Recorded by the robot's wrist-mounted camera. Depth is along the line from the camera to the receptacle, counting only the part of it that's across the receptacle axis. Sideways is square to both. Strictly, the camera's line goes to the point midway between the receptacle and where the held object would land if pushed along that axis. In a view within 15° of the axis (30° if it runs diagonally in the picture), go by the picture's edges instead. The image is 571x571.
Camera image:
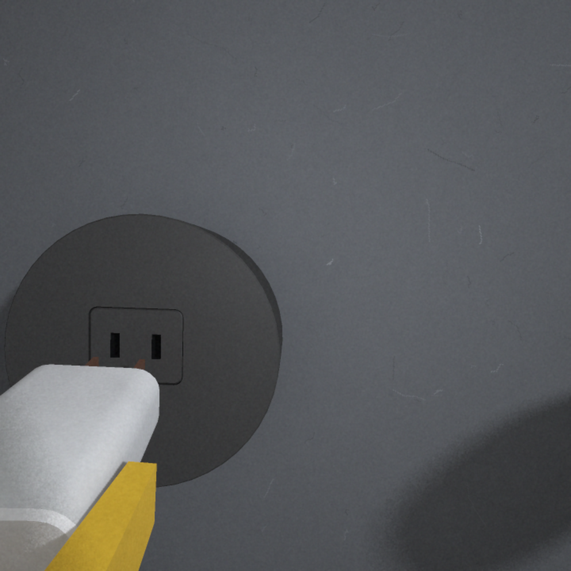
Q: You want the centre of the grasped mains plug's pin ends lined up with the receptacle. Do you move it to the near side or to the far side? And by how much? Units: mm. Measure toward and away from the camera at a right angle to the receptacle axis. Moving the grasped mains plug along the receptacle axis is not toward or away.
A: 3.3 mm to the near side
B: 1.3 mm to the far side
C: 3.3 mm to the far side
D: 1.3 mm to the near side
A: A
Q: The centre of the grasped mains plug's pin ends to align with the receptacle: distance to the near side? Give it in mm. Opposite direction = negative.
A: 3.3
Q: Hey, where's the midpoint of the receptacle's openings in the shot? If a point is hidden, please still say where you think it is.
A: (135, 346)
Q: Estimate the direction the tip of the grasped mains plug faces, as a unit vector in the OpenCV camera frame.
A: [-0.08, -0.20, 0.98]
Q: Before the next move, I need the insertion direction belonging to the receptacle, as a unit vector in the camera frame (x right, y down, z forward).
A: [0.02, -0.07, 1.00]
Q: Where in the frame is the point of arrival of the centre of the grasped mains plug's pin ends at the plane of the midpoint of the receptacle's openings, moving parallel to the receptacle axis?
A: (131, 360)
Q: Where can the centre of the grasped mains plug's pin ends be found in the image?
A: (119, 367)
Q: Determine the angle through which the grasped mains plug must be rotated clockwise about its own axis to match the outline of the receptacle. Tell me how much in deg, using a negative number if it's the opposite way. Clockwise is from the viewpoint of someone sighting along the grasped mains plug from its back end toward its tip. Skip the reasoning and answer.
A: -2.7
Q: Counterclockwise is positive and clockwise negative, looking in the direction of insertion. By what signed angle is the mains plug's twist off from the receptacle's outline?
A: -2.7°
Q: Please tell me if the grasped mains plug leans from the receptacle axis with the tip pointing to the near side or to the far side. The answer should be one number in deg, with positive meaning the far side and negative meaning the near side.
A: 0.8
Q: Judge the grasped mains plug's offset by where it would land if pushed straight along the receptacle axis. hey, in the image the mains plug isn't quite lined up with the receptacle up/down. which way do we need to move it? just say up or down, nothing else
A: up
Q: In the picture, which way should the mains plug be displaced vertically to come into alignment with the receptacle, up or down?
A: Up
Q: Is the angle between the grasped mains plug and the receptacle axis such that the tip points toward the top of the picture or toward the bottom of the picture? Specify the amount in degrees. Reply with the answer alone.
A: Up, 9.7°
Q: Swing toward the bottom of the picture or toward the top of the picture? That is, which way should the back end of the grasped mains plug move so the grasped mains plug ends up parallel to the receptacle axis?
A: Up
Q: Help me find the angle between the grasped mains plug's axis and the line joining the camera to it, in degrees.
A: 28.1°
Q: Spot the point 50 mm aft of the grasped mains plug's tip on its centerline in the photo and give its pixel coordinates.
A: (26, 486)
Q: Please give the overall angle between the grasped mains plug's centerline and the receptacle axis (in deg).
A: 9.7°
